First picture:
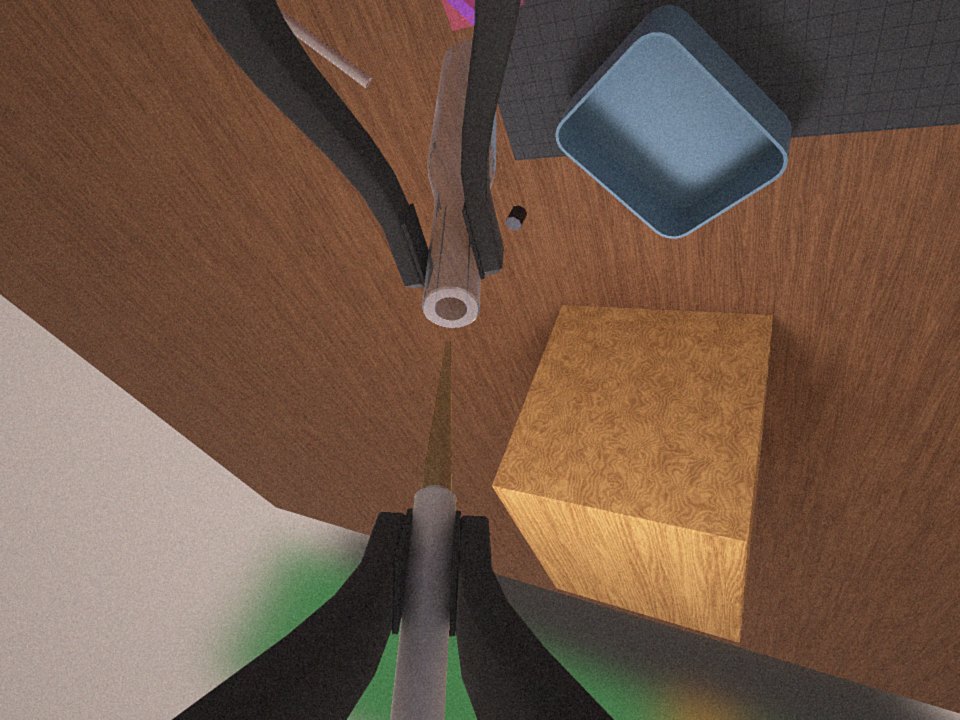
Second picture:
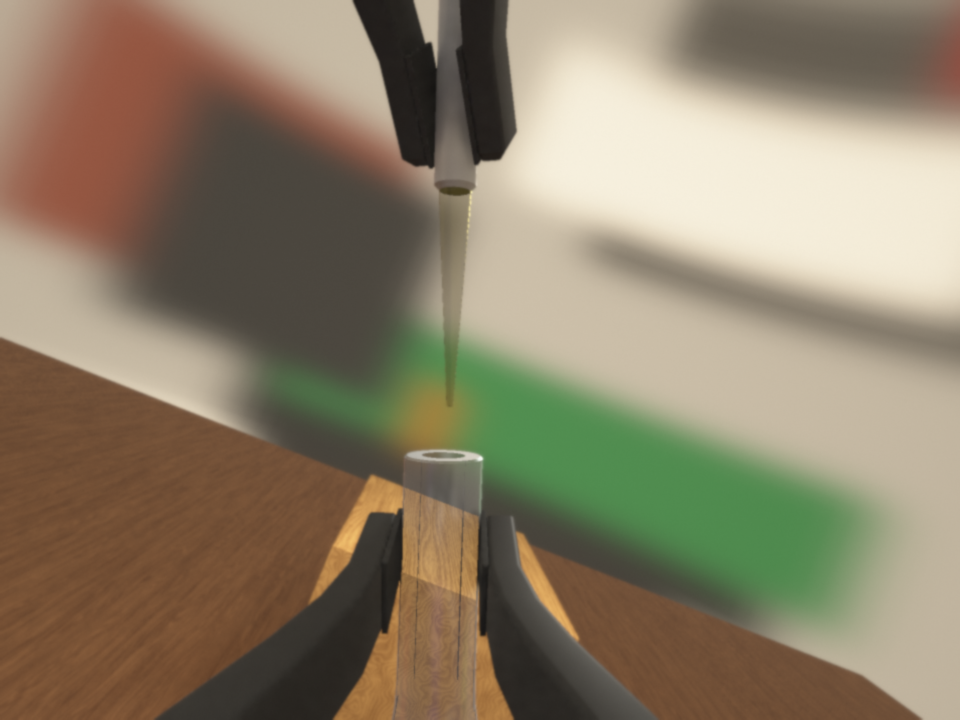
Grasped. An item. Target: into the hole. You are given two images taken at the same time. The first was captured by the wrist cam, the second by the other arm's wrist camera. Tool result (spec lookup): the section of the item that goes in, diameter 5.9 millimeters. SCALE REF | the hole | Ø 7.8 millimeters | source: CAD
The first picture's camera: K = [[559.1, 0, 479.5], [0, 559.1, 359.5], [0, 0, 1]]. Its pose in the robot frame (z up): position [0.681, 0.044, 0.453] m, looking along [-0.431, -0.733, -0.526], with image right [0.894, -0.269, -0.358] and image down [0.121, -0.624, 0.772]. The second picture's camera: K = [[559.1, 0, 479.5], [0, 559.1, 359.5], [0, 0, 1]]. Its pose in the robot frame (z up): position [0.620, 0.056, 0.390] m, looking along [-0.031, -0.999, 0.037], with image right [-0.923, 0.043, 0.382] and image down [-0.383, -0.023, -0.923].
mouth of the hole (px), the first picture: (450, 309)
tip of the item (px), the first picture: (448, 341)
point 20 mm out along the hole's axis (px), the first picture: (445, 374)
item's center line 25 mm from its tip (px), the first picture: (441, 430)
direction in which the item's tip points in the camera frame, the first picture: [0.02, -0.74, 0.67]
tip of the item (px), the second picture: (449, 406)
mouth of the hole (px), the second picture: (443, 455)
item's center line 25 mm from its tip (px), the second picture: (453, 268)
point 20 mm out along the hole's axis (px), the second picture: (447, 342)
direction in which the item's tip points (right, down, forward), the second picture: [-0.03, 1.00, 0.01]
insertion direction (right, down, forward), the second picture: [-0.03, 1.00, -0.02]
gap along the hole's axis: 8.6 mm
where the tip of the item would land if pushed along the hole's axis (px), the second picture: (448, 453)
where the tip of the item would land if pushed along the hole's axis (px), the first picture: (450, 315)
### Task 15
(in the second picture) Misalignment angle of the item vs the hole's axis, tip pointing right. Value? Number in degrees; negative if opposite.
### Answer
1
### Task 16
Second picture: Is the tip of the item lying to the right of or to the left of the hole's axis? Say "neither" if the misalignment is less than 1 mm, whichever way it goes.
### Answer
neither
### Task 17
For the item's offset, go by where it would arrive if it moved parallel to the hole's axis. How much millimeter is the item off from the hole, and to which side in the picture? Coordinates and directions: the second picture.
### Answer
0.8 mm to the right
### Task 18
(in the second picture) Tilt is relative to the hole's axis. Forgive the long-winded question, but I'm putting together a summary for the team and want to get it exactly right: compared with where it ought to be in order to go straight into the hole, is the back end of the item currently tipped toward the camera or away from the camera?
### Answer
Toward
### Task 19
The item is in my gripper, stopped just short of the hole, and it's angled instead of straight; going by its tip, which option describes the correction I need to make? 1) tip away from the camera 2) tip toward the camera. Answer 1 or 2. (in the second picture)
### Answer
2
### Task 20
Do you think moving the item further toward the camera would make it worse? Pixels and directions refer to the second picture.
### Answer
No
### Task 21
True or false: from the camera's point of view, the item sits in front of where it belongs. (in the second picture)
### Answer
False
